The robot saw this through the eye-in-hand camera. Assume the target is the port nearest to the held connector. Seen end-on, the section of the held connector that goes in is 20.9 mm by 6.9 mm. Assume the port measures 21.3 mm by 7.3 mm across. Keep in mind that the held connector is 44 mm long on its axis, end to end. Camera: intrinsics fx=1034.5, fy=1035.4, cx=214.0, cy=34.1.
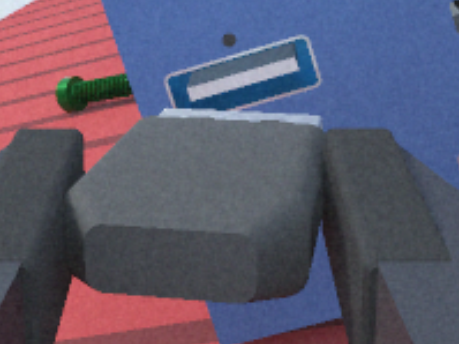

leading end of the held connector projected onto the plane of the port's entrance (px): [246, 97]
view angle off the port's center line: 15 deg
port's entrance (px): [242, 80]
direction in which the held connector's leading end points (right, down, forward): [0.17, -0.16, 0.97]

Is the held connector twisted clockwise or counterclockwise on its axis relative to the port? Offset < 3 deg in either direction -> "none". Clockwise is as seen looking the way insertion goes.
clockwise

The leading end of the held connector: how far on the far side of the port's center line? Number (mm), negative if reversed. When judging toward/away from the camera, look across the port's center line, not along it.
2
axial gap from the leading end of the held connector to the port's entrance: 19 mm
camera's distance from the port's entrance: 15.2 cm
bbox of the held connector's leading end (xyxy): [163, 107, 323, 167]

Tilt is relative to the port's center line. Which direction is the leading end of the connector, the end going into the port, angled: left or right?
right

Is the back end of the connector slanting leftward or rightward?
It slants leftward.

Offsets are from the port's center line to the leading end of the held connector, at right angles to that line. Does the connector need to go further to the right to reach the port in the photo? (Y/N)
N

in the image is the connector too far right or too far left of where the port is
too far right

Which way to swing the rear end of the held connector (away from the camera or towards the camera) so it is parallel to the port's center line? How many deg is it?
2 deg away
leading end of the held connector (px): [242, 136]
